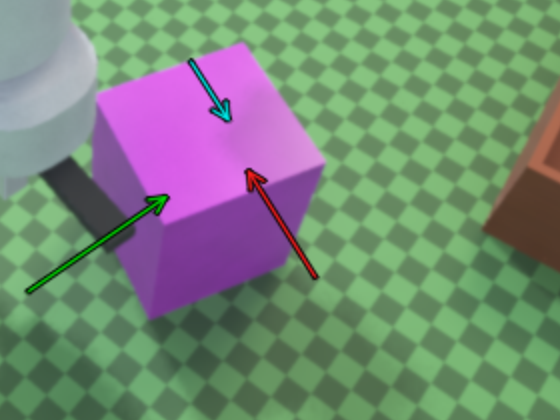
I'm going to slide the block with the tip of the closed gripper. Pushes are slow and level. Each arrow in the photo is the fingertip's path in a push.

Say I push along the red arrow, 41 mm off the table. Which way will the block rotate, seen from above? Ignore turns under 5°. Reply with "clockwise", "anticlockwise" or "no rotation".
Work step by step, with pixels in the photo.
The push goes from [315, 277] to [248, 171].
In the photo, it goes mostly up.
The center of mass is at [195, 184].
The push's line passes right of the center of mass.
Pushing up, right of the center of mass, turns it counterclockwise.
Answer: anticlockwise
